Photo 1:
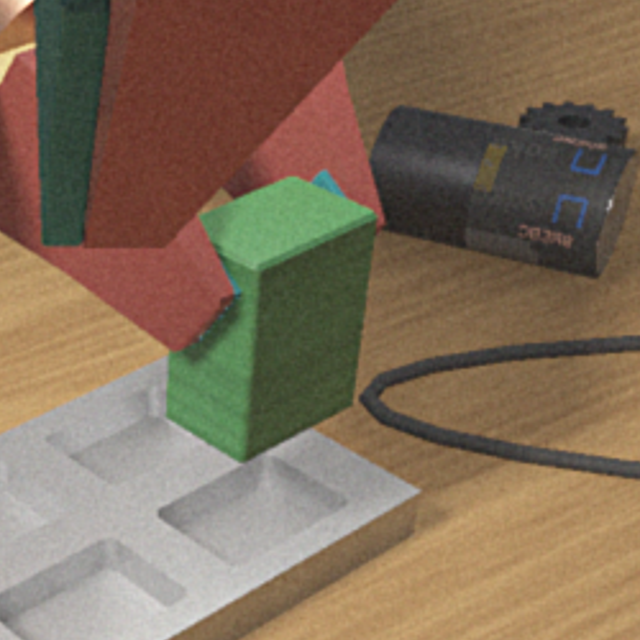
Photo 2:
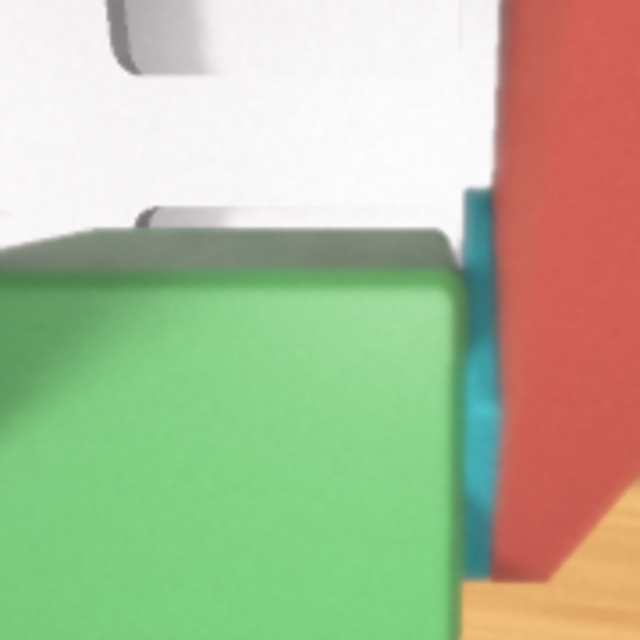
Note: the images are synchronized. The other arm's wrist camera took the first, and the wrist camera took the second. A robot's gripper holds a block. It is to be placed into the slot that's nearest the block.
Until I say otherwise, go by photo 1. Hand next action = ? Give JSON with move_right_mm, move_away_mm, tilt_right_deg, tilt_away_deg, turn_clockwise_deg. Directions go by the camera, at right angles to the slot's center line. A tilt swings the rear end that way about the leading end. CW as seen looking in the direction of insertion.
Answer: {"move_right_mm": 0.3, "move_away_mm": -0.3, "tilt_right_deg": 0, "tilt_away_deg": 0, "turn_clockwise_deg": 0}
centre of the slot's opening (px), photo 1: [252, 507]
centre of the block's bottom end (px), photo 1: [259, 413]
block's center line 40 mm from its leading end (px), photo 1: [275, 225]
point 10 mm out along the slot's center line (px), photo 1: [255, 467]
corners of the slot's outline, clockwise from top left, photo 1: [151, 512], [267, 451], [353, 502], [235, 569]
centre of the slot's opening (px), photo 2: [300, 332]
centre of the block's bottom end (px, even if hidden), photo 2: [275, 362]
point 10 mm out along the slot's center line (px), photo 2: [290, 346]
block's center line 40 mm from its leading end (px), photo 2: [190, 476]
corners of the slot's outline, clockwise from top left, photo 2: [129, 206], [458, 206], [455, 446], [157, 446]
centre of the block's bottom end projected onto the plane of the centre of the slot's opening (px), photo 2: [300, 328]
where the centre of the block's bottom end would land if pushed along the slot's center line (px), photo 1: [250, 506]
